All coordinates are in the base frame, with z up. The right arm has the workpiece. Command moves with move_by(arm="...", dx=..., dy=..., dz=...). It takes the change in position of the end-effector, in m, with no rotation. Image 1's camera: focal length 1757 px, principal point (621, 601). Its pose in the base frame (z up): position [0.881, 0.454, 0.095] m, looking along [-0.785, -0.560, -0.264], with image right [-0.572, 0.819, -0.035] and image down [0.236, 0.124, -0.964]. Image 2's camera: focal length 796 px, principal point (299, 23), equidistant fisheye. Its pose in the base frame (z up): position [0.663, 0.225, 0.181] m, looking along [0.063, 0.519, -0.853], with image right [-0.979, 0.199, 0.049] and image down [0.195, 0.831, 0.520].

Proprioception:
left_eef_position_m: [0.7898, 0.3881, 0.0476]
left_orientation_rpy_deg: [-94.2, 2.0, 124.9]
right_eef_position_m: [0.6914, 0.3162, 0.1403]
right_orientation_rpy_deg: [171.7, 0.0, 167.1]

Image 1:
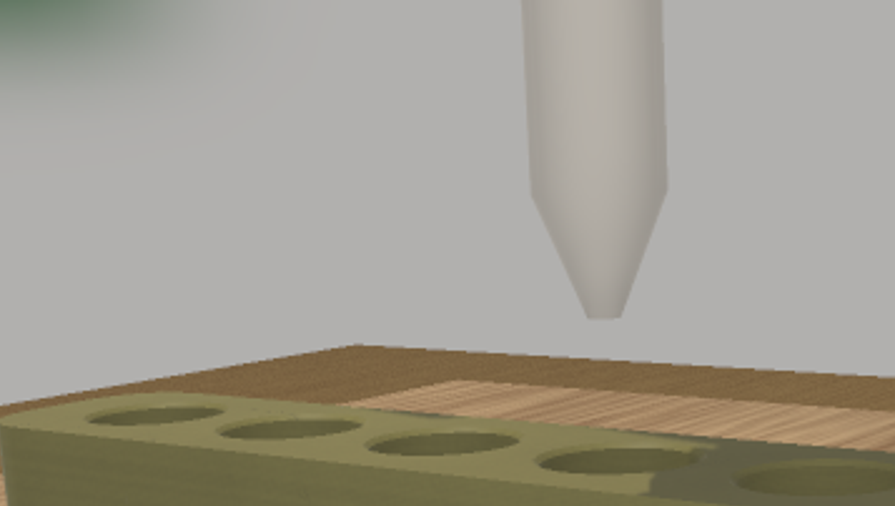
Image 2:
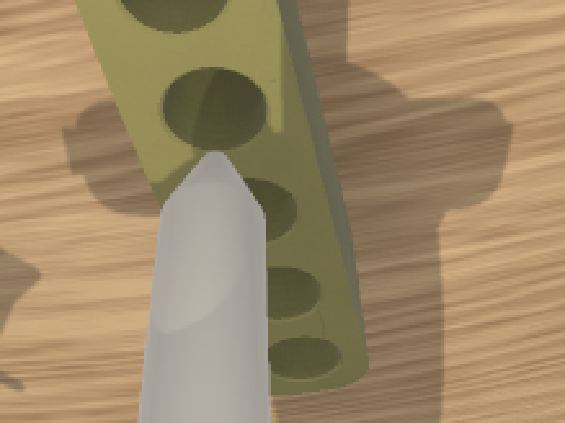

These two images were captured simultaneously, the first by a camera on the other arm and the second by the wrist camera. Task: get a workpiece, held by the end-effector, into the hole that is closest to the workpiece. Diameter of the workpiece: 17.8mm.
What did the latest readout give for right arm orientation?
[171.7, 0.0, 167.1]
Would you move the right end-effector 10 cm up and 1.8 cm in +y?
move_by(arm="right", dx=0.0000, dy=0.0180, dz=0.1000)
